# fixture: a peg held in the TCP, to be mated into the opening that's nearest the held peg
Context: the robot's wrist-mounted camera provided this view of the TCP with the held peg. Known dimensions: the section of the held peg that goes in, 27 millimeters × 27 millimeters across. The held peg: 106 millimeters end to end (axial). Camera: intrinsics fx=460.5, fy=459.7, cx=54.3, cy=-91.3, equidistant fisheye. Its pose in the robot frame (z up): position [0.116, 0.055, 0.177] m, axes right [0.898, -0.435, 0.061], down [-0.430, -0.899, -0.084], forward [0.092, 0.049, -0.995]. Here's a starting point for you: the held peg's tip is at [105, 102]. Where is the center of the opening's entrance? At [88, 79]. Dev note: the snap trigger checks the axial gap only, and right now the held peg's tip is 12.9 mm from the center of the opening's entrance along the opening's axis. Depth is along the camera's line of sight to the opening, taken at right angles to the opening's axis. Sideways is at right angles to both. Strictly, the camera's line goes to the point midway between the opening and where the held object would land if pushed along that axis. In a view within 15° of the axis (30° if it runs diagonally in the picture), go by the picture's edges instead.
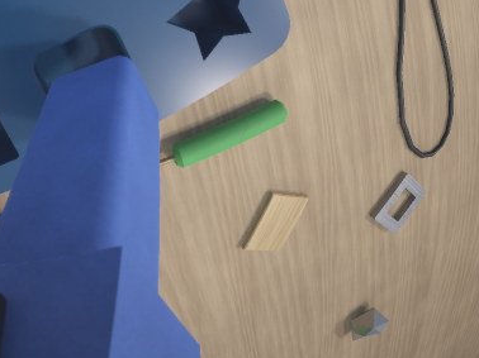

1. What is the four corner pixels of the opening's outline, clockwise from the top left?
[28, 61], [109, 21], [145, 95], [67, 134]

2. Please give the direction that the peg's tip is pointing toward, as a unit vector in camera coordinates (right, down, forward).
[0.18, -0.18, 0.97]

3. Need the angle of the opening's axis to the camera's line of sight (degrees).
18°

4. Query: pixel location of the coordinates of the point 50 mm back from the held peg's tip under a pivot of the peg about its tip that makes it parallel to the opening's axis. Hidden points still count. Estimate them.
[145, 179]

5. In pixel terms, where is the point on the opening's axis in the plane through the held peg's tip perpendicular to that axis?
[93, 91]

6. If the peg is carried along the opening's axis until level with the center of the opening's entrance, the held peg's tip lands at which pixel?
[98, 89]

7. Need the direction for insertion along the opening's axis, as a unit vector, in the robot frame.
[0.00, 0.00, -1.00]

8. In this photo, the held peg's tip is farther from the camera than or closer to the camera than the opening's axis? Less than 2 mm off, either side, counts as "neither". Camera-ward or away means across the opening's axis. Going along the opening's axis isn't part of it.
Farther

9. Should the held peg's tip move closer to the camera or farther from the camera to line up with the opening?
Closer

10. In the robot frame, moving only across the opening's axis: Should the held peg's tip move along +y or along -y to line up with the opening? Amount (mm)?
+y, 4.8 mm

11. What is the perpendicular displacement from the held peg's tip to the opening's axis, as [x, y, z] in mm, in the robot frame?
[-1.5, 4.8, 0.0]

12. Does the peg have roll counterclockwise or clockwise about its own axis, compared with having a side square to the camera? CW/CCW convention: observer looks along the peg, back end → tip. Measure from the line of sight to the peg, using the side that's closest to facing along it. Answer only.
Counterclockwise

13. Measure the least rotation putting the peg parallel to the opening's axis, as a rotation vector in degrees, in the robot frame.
[-7, 19, 0]

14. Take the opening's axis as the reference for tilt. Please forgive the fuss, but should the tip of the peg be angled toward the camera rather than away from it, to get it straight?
No

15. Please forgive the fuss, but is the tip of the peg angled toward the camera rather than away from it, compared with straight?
Yes

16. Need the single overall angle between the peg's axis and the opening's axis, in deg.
21°
